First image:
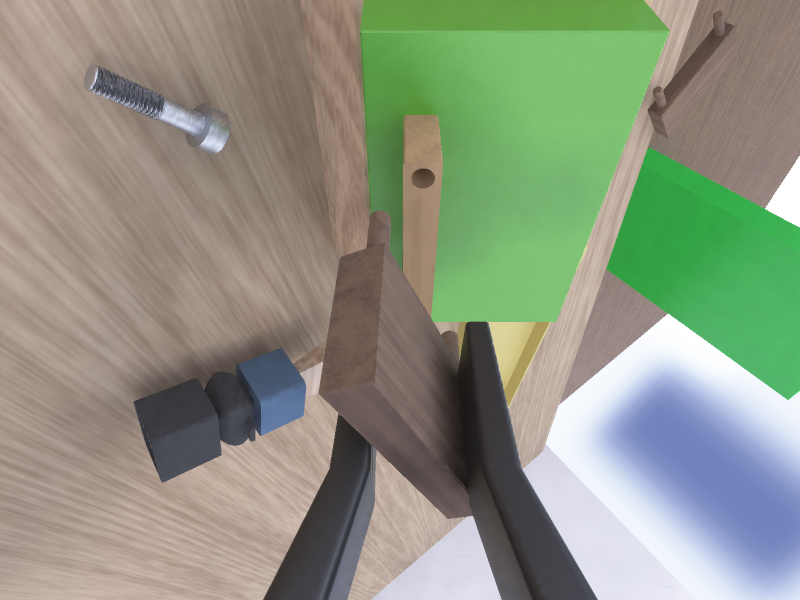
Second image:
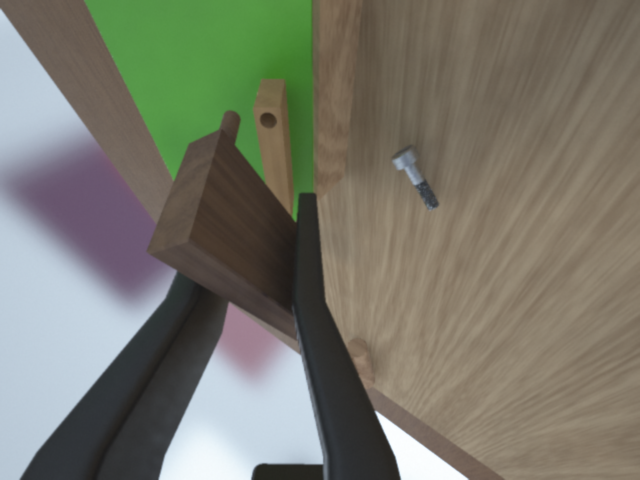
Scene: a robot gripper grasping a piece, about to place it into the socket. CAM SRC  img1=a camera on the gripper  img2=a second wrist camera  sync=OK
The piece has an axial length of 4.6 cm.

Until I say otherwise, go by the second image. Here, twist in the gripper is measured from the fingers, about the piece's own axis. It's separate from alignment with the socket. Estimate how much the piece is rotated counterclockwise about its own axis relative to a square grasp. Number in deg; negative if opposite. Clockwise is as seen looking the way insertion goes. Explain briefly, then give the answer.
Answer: Across its leading end, its midline runs from [267, 175] to [279, 171]
Square in the fingers, that would run from [266, 173] to [280, 173]
So it's rolled about 24° counterclockwise
=> 24

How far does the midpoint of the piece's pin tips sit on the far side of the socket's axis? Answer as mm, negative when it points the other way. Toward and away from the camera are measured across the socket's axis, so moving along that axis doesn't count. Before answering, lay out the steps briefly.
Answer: The second image: leading end at [273, 173], socket at [276, 178]
The first image: leading end at [419, 283], socket at [419, 253]
Let g be the gap along the axis, d the offset away from the second image's camera, and s the offset to the right in the second image
s ≈ -1.1 mm
In the second image it looks -1.5 mm out along the axis: 0.65 g + 0.76 d + 0.01 s = -1.5
In the first image it looks 6.9 mm out along the axis: 0.7 g - 0.69 d - 0.2 s = 6.9
Solving: g = 4.1 mm, d = -5.5 mm
=> -5.5

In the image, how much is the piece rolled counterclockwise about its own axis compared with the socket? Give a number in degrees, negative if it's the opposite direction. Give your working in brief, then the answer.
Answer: Across its leading end, its midline runs from [267, 175] to [279, 171]
Matched to the socket, that would run from [266, 173] to [280, 173]
So it's rolled about 24° counterclockwise
=> 24

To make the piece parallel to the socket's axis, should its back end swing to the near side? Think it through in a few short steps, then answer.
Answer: If it were straight, the piece would be seen about 40° from end-on
It's seen about 41° from end-on
Its back end leans 41 - 40 = 1° to the far side, so its leading end points to the near side
=> Yes
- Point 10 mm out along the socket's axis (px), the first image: [420, 285]
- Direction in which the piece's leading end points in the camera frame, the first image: [0.03, -0.74, 0.68]
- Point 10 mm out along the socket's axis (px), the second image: [273, 198]
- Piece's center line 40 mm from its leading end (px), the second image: [262, 285]
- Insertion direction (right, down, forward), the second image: [0.01, -0.79, 0.61]
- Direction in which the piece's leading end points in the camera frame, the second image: [-0.02, -0.81, 0.58]
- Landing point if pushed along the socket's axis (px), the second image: [274, 165]
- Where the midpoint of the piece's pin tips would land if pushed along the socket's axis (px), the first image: [418, 270]
